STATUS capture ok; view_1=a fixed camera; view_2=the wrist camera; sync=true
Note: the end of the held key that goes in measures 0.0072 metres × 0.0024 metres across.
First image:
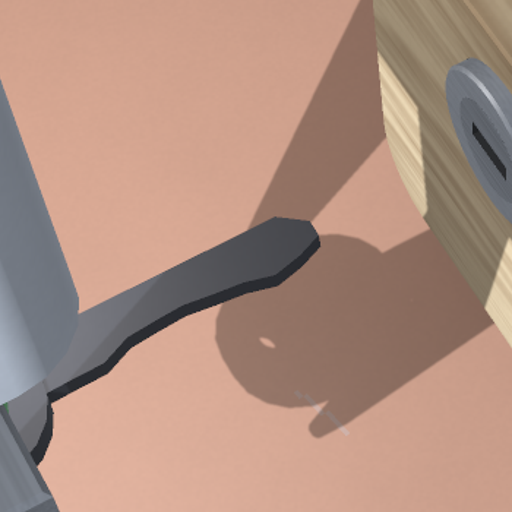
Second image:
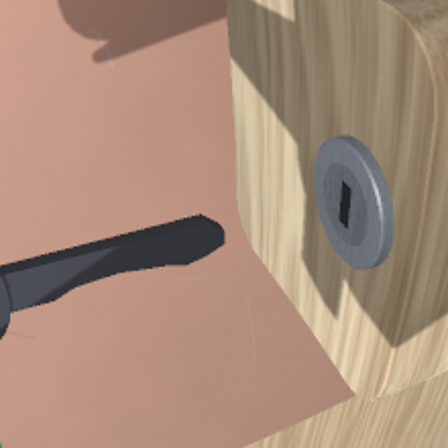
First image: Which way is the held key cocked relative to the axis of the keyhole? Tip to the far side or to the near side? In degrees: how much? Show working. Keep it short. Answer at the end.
If it were straight, the held key would be seen about 79° from end-on
It's seen about 80° from end-on
Its rear end leans 80 - 79 = 1° to the far side, so its tip points to the near side
Final answer: 1° to the near side
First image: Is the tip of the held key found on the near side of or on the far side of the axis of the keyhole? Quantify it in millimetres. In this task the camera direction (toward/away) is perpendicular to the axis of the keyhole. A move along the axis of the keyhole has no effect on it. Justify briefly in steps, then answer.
The first image: tip at (315, 233), keyhole at (489, 150)
The second image: tip at (222, 233), keyhole at (345, 205)
Let g be the gap along the axis, d the offset away from the first image's camera, and s the offset downward in the first image
s ≈ -0.2 mm
In the first image it looks 21.3 mm out along the axis: 0.96 g + 0.28 d = 21.3
In the second image it looks -0.9 mm across the axis (down is positive): -0.95 d + 0.32 s = -0.9
Solving: g = 21.9 mm, d = 0.9 mm
Final answer: 0.9 mm to the far side
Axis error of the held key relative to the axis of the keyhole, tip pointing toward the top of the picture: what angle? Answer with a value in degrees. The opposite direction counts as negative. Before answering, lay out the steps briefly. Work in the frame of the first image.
Tip at (315, 233)
20 mm back along its center line: (151, 315)
If it were straight, that would be at (151, 313)
The difference has a component of 2.1 px toward the bottom of the picture
At about 9.26 px/mm, that's 2.1 / 9.26 = 0.2 mm
Its rear end leans asin(0.2 / 20) = 1° that way, so its tip points toward the top of the picture
Final answer: +1
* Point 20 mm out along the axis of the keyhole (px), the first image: (332, 226)
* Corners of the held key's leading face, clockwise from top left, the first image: (309, 220), (318, 234), (320, 246), (311, 232)
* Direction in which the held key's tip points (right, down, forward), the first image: [0.86, -0.44, 0.27]
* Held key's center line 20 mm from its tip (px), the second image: (96, 266)
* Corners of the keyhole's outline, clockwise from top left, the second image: (342, 179), (351, 188), (347, 229), (338, 220)
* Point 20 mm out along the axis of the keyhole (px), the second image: (235, 236)
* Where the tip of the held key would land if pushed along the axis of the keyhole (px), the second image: (343, 199)
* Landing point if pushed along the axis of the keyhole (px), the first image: (486, 150)
